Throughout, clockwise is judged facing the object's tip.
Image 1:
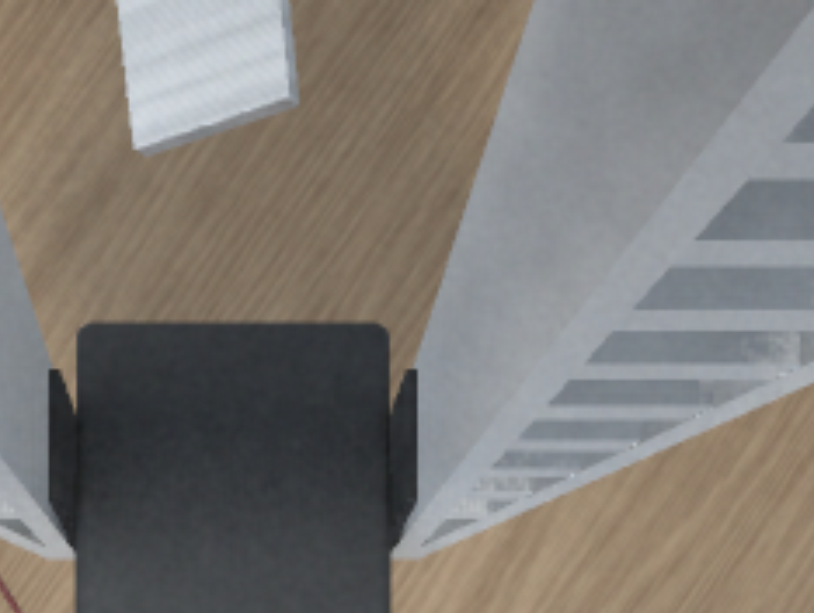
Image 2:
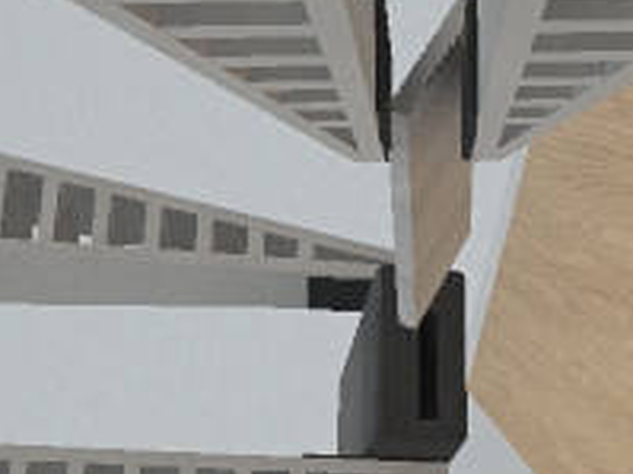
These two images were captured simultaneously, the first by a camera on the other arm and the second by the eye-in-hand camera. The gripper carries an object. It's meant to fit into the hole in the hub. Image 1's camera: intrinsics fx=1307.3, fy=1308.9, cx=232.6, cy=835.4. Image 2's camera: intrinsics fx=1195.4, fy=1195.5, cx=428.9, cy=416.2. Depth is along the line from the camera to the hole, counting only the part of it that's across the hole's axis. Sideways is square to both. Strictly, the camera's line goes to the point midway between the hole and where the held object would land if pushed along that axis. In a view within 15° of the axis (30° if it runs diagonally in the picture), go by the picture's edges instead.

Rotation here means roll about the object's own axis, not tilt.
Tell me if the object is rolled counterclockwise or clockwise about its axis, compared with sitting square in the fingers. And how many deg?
counterclockwise, 27°
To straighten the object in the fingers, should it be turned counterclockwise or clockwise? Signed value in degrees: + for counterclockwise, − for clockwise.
-27
